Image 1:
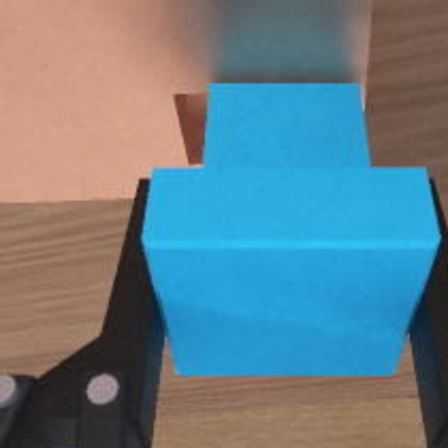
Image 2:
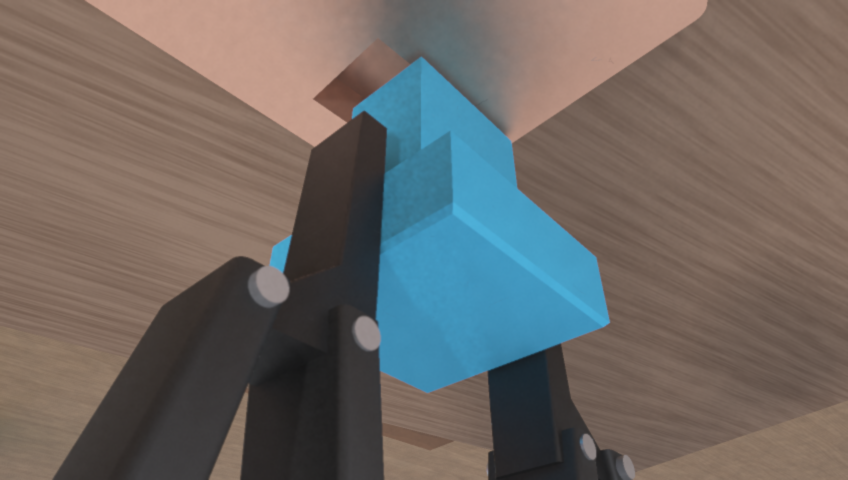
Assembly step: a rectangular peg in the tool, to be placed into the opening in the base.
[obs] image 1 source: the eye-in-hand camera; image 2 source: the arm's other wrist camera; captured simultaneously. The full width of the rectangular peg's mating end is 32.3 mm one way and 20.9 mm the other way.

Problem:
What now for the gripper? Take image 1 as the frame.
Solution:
Twist the rectangular peg 3 degrees counterclockwise, as seen from its tail end. Shift the rectangular peg 7 mm left and 4 mm farther from the camera. Then push it straight in.
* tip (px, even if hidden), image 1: (283, 116)
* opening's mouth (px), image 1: (252, 128)
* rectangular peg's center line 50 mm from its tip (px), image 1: (287, 301)
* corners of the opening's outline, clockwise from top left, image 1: (172, 94), (324, 87), (324, 159), (188, 165)
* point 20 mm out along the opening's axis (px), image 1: (251, 192)
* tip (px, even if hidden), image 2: (434, 121)
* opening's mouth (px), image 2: (400, 112)
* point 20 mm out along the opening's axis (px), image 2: (398, 174)
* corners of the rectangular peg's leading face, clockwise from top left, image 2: (360, 105), (420, 59), (504, 137), (445, 173)
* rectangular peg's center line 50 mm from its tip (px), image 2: (437, 302)
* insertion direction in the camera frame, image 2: [0.00, -0.79, 0.61]
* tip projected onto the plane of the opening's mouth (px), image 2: (434, 121)
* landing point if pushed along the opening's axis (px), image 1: (283, 115)
